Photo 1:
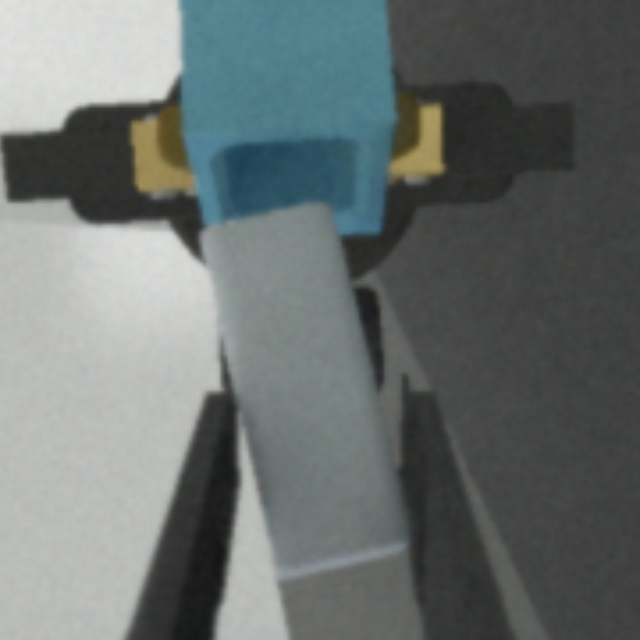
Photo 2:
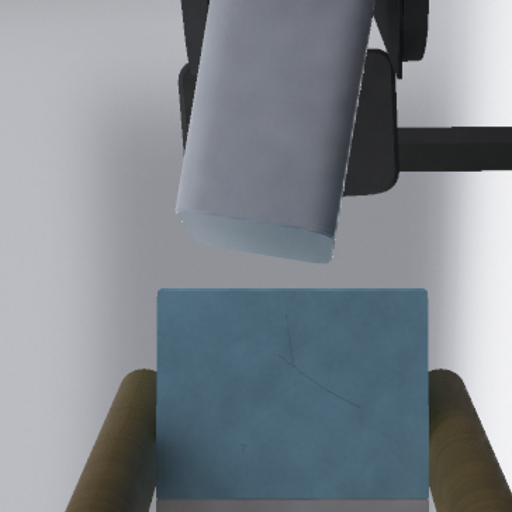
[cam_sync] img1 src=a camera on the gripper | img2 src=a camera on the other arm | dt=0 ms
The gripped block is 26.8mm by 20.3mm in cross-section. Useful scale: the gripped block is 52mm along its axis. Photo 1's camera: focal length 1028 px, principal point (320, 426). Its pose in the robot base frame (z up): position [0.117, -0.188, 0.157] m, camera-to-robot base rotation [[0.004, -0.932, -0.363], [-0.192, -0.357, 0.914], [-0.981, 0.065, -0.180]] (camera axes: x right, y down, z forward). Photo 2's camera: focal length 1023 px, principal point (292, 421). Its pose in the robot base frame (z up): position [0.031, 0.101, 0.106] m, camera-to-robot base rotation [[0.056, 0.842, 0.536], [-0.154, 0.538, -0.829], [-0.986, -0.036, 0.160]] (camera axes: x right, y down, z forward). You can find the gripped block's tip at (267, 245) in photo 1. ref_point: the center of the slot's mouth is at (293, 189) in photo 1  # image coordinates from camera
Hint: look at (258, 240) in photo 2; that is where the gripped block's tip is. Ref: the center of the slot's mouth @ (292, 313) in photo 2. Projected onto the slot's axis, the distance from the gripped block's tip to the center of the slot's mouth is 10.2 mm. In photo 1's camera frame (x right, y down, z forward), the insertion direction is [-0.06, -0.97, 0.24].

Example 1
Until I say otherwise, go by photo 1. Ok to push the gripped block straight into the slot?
Not yet. Swing the gripped block's back end 10° left and 3° towards the camera, pivoting on its leading end. Shift the gripped block 5 mm right and 1 mm away from the camera. Then guide it straight in.
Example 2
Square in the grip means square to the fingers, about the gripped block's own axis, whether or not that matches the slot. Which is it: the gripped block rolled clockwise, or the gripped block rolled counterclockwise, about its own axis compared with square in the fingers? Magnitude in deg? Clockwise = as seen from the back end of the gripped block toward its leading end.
Clockwise, 2°
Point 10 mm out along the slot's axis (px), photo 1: (296, 246)
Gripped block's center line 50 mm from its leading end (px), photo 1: (340, 552)
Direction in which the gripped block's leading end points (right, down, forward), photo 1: [-0.23, -0.96, 0.17]
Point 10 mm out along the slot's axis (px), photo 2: (292, 239)
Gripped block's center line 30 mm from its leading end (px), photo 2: (295, 20)
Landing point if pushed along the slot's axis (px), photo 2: (258, 315)
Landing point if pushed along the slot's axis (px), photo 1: (264, 187)
